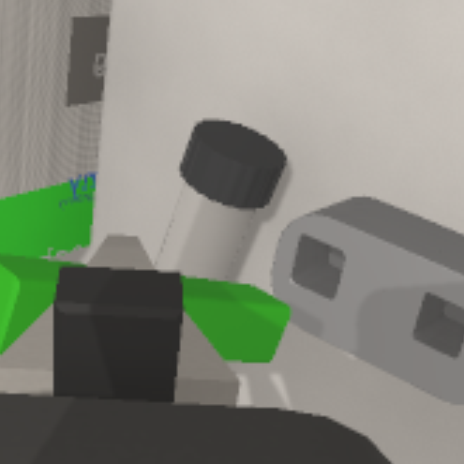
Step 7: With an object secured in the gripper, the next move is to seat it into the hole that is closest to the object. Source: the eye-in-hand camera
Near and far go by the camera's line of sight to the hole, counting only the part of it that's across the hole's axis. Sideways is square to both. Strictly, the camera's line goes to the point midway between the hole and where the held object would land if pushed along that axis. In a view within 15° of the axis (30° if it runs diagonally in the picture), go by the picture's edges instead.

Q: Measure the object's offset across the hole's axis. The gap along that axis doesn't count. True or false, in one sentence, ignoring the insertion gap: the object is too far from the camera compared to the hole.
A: False, it is not too far from the camera.

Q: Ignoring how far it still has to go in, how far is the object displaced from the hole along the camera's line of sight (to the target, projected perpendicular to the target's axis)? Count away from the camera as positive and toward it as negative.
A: -5.6 mm

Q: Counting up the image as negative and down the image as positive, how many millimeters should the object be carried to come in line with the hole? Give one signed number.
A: -5.4 mm

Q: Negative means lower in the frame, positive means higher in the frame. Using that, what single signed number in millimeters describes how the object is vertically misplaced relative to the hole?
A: -5.4 mm

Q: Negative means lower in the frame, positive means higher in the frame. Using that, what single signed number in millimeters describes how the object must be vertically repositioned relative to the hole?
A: +5.4 mm

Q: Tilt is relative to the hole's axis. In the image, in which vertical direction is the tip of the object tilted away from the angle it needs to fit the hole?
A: Down

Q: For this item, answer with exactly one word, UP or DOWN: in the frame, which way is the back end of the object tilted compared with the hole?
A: UP
